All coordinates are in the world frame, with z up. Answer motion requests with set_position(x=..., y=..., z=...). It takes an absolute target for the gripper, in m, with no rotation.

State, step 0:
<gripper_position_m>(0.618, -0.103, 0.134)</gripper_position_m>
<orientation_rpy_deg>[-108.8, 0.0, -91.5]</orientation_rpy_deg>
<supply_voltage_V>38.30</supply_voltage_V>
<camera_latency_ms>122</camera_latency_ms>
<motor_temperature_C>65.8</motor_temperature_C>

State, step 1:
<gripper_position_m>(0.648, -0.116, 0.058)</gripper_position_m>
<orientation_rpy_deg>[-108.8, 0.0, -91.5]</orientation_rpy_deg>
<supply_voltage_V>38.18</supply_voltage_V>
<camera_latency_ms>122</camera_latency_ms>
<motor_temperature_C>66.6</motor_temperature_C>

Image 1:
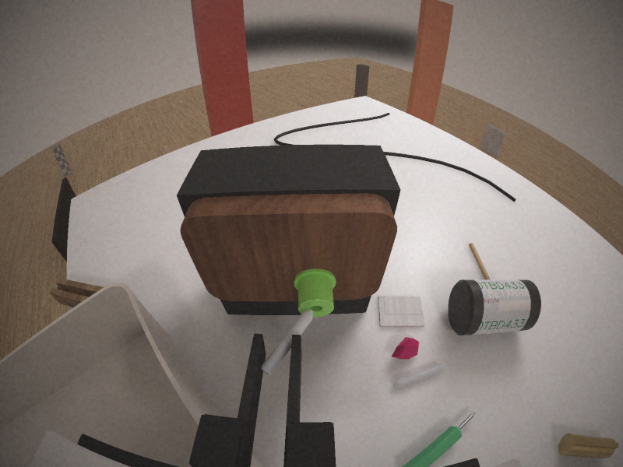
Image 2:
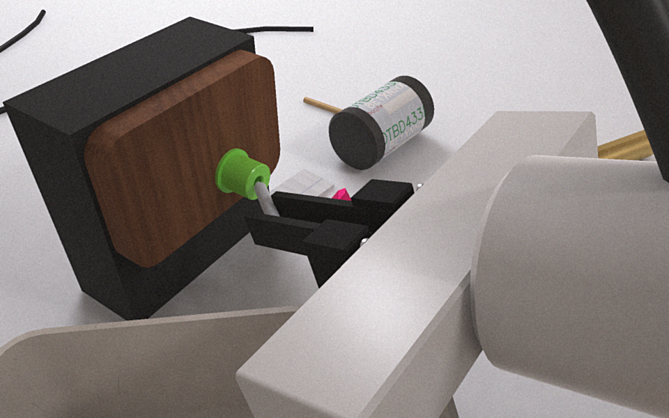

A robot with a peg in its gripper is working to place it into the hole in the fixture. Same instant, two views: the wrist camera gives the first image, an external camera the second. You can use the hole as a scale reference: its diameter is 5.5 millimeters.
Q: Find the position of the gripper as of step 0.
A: (0.618, -0.103, 0.134)
